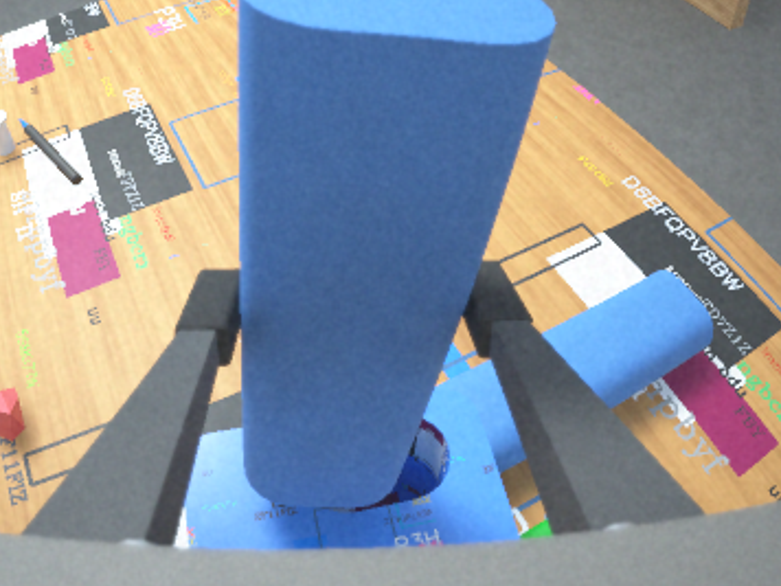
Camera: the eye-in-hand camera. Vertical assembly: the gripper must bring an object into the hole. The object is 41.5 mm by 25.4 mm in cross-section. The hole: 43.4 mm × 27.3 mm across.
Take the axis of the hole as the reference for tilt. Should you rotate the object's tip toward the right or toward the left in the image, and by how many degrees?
Toward the right, 7°

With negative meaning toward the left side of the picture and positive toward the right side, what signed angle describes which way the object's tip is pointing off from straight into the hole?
-7°

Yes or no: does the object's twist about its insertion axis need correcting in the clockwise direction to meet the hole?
No

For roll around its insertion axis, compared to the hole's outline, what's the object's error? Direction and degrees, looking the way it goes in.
Clockwise 10°

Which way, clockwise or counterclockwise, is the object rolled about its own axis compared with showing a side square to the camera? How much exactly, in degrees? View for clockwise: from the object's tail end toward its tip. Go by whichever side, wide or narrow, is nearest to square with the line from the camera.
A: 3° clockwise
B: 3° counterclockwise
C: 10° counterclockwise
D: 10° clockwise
C

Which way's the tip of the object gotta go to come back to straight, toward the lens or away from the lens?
Away

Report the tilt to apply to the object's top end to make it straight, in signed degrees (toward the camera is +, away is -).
+2°

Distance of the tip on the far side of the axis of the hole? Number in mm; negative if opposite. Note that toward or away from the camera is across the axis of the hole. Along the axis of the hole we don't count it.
-5.2

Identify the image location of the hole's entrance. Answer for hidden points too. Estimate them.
[375, 462]

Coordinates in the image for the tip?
[321, 463]

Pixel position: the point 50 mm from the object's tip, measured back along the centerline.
[342, 353]

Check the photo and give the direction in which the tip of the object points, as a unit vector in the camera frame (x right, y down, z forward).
[-0.03, 0.68, 0.73]

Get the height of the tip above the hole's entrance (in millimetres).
11.9 mm

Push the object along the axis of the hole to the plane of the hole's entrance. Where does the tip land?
[323, 480]

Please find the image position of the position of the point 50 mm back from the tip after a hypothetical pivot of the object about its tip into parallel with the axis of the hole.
[310, 361]
